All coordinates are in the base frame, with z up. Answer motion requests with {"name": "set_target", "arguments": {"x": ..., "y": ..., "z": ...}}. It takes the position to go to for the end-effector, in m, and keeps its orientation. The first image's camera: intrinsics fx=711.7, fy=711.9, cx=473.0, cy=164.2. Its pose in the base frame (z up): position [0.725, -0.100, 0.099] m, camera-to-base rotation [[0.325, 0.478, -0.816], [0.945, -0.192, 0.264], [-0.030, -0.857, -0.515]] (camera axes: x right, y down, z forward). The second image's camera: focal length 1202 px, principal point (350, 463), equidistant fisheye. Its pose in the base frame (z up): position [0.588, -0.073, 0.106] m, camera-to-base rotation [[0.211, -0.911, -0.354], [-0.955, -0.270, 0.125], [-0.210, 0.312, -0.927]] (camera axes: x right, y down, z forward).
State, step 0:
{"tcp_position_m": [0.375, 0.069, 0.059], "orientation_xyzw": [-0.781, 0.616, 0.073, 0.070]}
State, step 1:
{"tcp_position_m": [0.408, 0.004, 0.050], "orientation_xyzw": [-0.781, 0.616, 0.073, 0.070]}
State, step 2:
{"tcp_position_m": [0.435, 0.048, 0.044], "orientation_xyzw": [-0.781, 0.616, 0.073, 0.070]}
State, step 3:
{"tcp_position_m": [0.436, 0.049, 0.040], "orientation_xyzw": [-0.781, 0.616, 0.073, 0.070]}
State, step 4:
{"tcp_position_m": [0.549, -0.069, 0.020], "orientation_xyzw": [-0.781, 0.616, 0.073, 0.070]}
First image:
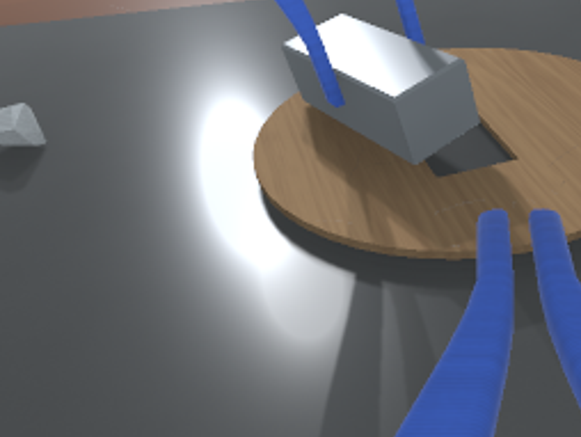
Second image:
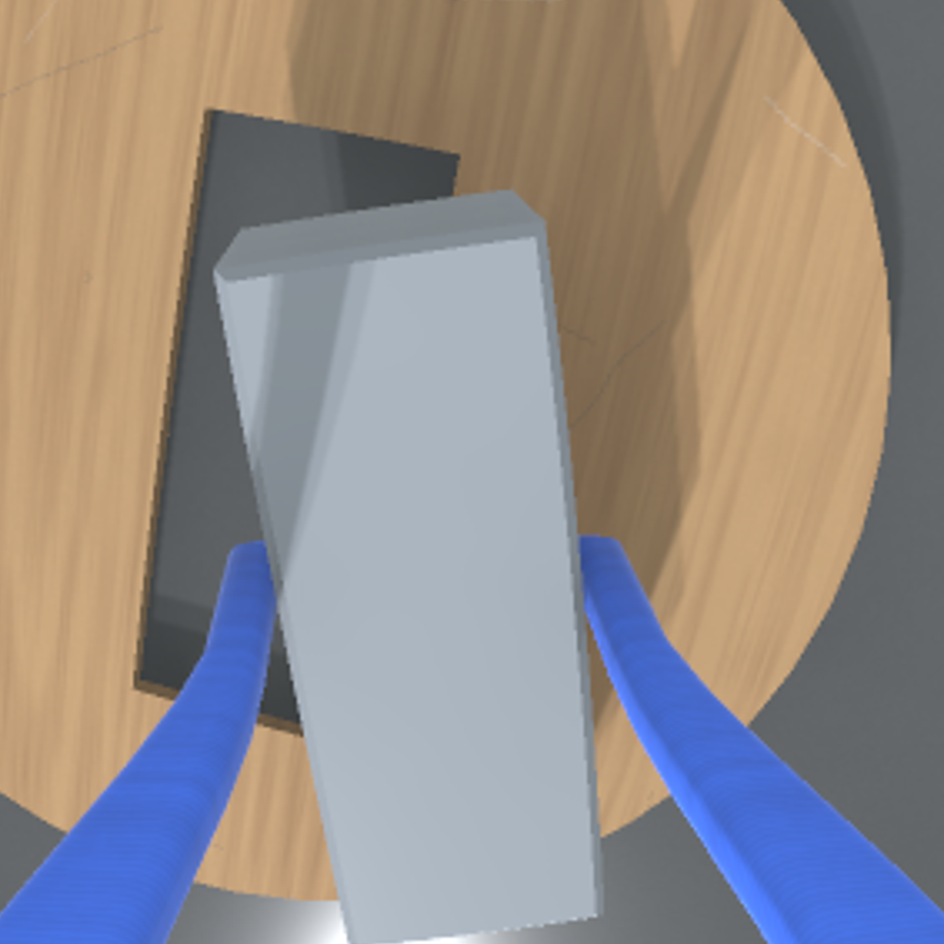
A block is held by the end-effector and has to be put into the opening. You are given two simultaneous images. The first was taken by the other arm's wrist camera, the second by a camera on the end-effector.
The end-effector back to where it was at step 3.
{"name": "set_target", "arguments": {"x": 0.436, "y": 0.049, "z": 0.040}}
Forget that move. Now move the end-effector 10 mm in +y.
{"name": "set_target", "arguments": {"x": 0.549, "y": -0.059, "z": 0.020}}
